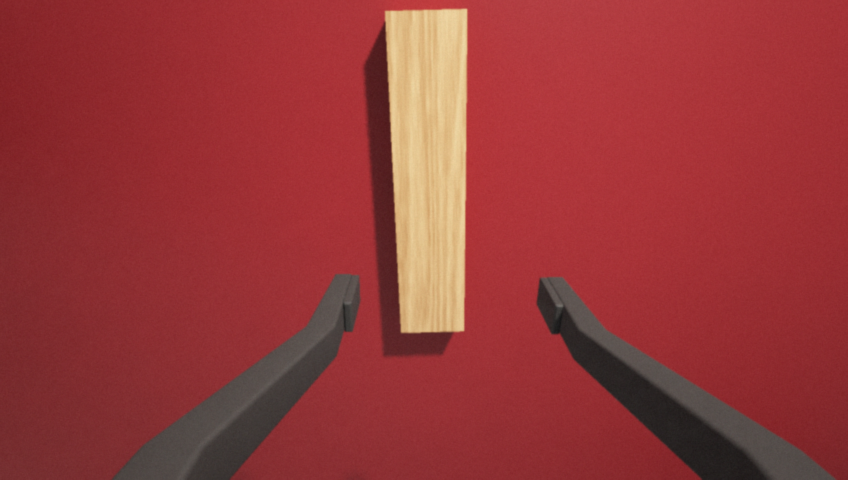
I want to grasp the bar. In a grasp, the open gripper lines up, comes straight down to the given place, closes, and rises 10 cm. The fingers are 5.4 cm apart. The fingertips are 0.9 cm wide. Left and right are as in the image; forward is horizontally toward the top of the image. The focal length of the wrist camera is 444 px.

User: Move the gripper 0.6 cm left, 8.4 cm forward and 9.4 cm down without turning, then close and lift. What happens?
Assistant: It's held firmly, and lifts cleanly.

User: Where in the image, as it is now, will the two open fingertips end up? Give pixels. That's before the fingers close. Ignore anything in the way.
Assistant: [363, 13] and [488, 16]

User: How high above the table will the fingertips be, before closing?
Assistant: 0.7 cm
